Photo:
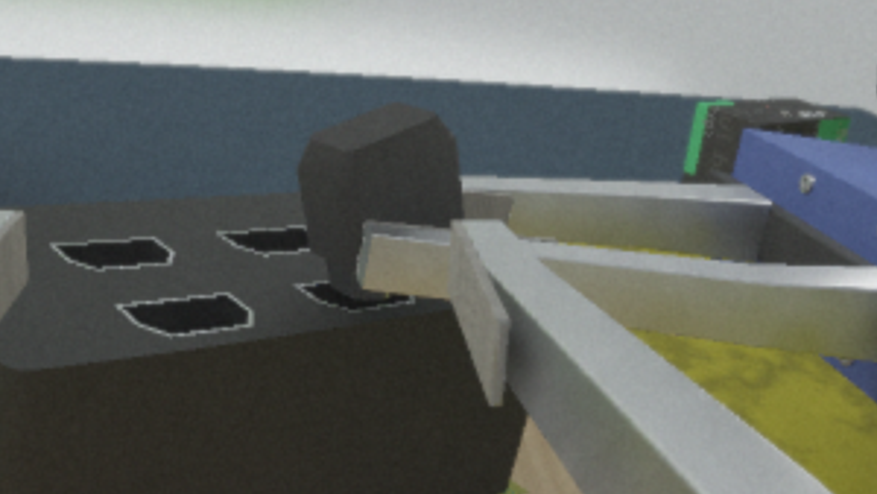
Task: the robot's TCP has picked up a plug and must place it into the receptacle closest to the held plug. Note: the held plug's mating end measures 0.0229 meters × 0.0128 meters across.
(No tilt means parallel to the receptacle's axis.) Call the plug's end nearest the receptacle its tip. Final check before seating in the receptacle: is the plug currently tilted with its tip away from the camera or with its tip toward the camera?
It is tilted with its tip 10° away from the camera.
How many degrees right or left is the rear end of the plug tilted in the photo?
16° left.
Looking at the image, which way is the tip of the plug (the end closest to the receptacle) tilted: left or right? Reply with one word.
right
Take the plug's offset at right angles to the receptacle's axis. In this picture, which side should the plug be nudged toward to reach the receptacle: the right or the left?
It should be nudged toward the left.
